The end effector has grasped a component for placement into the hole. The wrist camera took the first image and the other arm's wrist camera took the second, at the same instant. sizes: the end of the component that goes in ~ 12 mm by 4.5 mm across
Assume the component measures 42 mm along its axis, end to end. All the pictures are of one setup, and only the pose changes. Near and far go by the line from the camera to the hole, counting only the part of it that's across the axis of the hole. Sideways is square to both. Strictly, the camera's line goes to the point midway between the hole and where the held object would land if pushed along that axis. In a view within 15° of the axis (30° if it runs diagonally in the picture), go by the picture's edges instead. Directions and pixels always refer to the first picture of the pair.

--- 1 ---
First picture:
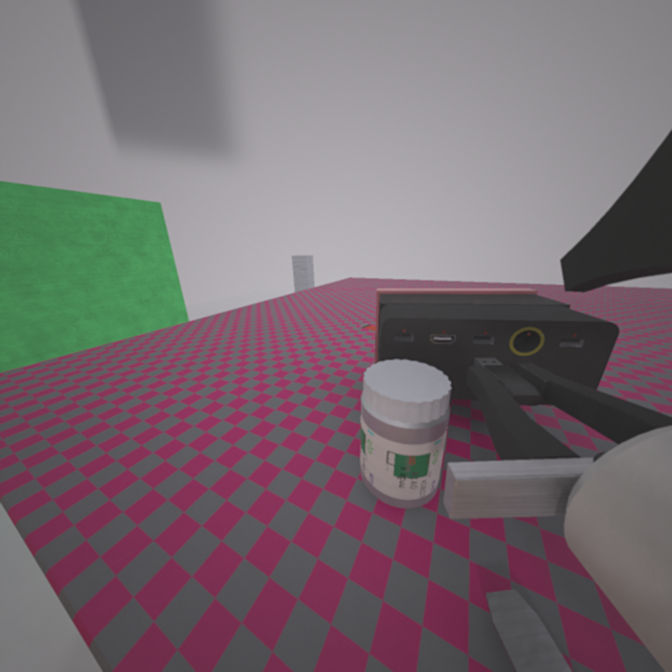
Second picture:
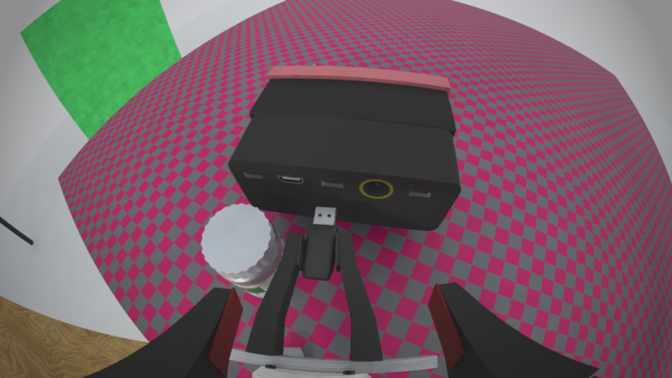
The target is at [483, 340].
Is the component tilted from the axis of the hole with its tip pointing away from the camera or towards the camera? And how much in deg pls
Towards, 2.2°
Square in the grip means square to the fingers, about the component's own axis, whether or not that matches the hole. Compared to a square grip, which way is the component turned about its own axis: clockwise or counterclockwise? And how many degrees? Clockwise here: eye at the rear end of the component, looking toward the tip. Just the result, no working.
0.0°
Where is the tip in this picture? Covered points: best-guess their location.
[484, 361]
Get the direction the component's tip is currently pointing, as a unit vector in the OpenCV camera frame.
[0.10, -0.34, 0.94]

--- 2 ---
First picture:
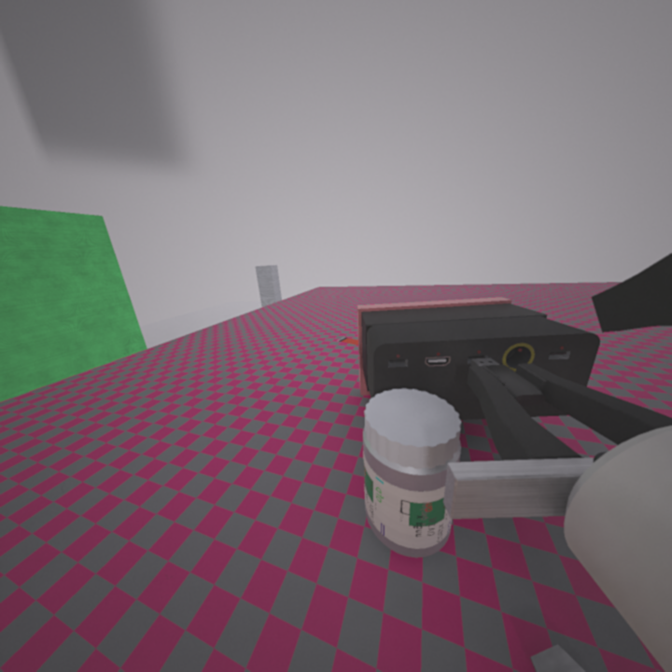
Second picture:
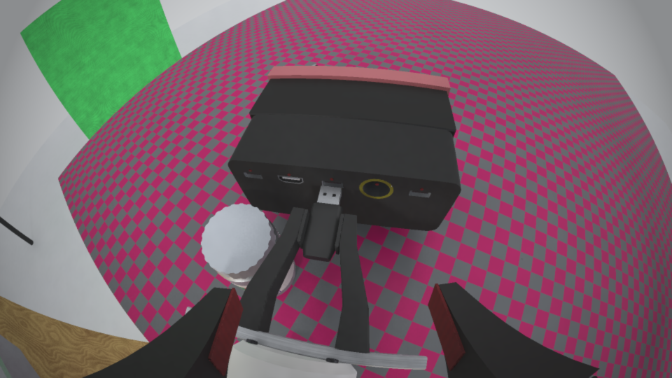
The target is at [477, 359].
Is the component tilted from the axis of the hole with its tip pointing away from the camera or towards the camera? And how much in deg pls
0.0°
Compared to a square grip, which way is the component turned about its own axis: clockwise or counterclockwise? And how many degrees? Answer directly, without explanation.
0.0°
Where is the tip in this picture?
[480, 361]
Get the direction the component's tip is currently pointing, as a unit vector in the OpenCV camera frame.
[0.02, -0.32, 0.95]

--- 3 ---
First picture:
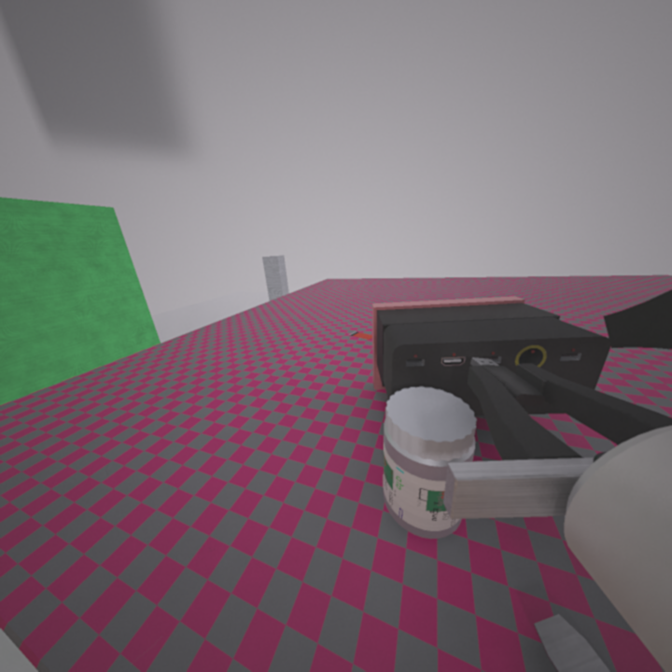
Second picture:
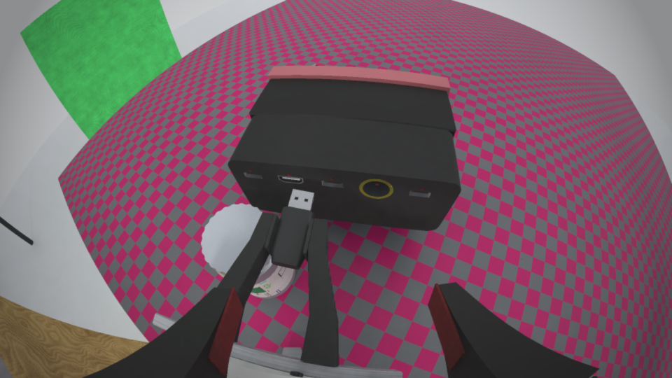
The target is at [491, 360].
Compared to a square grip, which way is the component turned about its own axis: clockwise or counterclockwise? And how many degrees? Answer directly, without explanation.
Clockwise, 9.0°
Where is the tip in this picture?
[480, 361]
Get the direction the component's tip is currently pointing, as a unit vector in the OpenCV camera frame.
[0.02, -0.32, 0.95]
